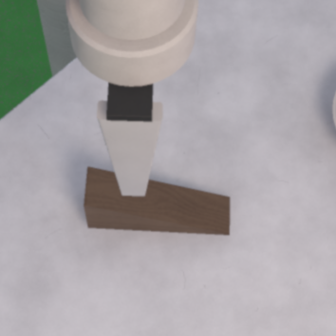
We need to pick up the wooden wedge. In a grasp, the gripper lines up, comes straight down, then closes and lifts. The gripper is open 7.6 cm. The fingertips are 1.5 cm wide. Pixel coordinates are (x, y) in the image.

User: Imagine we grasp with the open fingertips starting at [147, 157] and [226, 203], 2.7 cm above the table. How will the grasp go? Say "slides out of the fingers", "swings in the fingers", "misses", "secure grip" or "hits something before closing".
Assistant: misses
